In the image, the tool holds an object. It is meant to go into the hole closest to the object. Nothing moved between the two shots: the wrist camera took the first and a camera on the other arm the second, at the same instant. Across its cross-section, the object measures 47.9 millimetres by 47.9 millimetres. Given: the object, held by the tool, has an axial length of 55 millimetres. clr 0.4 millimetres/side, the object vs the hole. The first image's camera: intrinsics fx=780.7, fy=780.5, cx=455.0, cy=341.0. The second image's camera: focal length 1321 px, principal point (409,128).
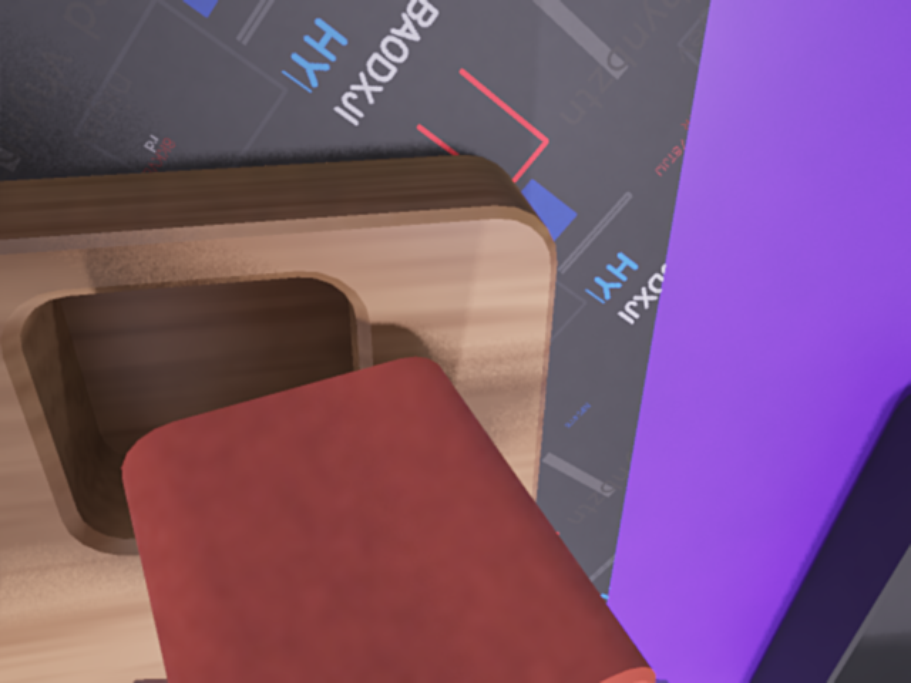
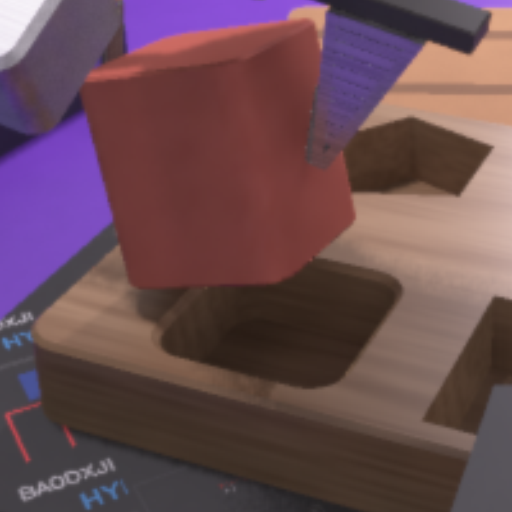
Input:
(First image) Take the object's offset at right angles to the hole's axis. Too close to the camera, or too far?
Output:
Too far.
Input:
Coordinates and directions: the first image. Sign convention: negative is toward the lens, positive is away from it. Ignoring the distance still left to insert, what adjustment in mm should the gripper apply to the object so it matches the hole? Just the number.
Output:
-6.3
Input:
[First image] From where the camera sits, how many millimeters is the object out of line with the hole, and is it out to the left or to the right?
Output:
14.4 mm, to the right
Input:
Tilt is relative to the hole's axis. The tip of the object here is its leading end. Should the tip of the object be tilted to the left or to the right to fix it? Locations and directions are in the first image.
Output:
The tip should be tilted to the right.
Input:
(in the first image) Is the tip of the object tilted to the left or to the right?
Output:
The tip is tilted to the left.
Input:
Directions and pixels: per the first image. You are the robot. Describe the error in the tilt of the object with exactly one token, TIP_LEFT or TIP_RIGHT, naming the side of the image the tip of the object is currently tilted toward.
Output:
TIP_LEFT
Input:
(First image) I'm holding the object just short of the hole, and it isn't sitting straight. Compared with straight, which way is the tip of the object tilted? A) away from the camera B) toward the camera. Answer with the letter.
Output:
B
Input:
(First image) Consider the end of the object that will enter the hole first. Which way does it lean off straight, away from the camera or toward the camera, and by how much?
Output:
Toward the camera, 6°
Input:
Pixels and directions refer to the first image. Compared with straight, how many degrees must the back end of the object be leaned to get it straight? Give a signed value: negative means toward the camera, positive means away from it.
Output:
-6°
